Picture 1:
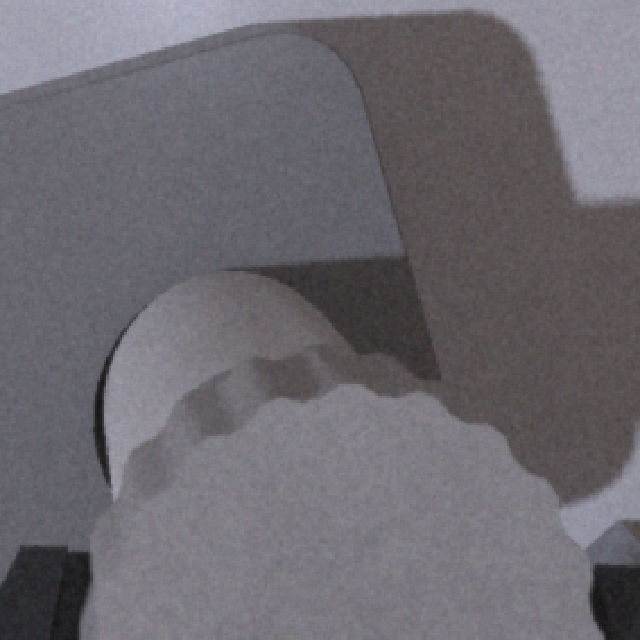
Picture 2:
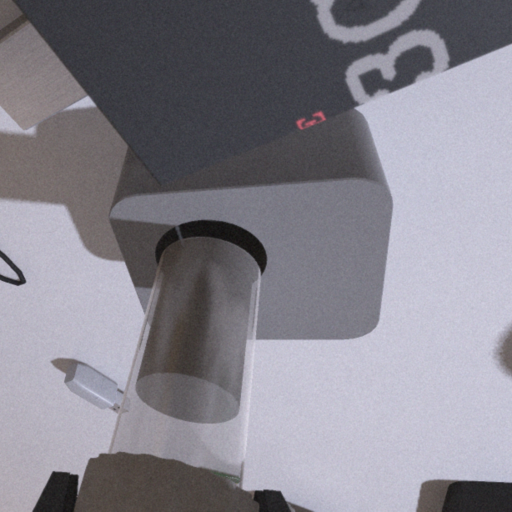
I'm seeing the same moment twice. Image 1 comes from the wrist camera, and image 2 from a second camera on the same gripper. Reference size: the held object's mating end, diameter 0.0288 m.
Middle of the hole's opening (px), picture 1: (228, 414)
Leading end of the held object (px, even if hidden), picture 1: (226, 398)
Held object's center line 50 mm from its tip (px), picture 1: (299, 556)
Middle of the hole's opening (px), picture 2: (210, 259)
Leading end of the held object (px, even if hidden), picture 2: (209, 268)
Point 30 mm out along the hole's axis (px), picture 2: (204, 353)
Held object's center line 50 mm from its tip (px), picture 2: (177, 449)
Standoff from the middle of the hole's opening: 1 mm
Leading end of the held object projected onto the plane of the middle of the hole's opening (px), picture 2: (210, 264)
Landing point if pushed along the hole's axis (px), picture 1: (226, 394)

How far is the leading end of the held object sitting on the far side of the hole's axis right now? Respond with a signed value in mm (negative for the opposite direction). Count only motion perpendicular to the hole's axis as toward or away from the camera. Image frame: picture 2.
2

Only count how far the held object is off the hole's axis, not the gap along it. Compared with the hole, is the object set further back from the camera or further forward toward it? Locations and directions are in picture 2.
Further back

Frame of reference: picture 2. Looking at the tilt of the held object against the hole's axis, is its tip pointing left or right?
Right

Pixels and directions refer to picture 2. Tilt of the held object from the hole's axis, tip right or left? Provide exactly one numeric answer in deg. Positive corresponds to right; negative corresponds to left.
5

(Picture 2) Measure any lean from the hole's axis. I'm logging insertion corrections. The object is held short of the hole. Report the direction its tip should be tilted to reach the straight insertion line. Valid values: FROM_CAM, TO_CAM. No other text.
FROM_CAM

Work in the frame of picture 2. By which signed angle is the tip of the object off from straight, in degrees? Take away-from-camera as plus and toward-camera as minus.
-2°

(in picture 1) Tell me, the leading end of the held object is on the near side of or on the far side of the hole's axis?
Near side

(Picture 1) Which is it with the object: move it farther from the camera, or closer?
Move it farther from the camera, 2 mm.
